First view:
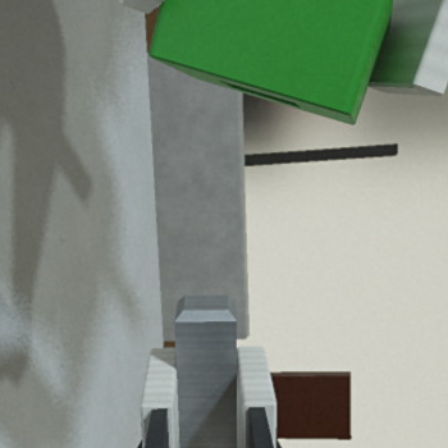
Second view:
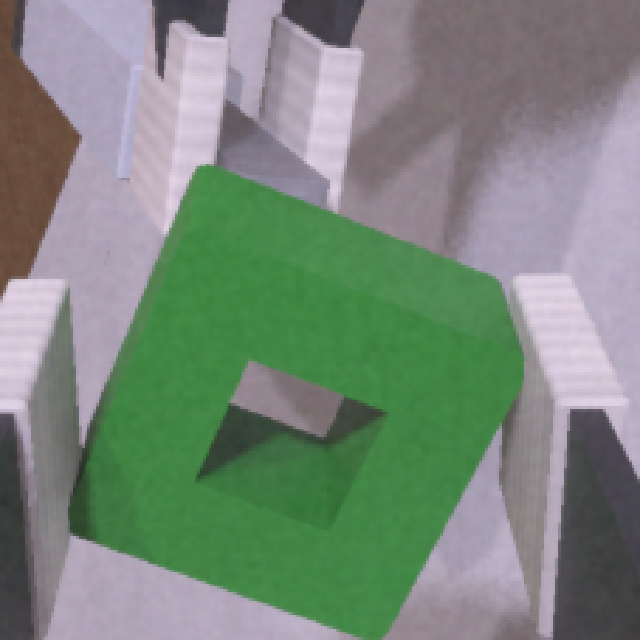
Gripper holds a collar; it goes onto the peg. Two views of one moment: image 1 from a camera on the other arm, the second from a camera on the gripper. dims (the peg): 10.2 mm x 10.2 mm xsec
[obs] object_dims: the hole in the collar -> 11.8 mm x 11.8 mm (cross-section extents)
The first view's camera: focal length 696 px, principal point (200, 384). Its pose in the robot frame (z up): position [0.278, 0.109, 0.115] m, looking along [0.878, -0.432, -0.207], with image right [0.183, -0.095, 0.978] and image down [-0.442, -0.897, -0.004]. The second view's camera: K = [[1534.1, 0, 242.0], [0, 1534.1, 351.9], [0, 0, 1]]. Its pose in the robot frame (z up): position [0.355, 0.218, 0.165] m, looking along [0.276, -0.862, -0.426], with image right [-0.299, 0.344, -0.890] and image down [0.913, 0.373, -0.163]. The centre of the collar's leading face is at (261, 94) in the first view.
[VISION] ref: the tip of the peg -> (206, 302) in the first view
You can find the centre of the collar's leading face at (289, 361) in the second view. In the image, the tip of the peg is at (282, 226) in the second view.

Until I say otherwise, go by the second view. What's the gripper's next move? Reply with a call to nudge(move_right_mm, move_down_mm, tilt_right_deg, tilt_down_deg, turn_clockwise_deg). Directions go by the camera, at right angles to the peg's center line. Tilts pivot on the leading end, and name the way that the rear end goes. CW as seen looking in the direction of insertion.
nudge(9.4, -2.1, 17, -3, -13)
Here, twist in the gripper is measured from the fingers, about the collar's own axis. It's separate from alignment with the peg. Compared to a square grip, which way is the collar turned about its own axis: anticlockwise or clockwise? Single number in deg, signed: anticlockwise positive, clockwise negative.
-23
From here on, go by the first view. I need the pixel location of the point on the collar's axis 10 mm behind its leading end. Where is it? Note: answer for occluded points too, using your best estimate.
(282, 23)
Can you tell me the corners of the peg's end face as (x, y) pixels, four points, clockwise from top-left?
(185, 295), (227, 295), (228, 310), (183, 310)
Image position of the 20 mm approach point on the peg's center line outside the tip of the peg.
(203, 181)
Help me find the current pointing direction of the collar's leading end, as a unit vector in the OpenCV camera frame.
[-0.27, 0.90, 0.35]
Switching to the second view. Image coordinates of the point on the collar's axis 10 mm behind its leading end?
(290, 411)
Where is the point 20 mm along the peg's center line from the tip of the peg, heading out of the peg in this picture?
(344, 285)
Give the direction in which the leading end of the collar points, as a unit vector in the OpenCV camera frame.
[0.03, -0.42, 0.91]
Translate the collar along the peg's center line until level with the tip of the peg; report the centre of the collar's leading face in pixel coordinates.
(199, 252)
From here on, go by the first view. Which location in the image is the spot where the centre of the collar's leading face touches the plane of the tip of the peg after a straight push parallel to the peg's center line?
(258, 294)
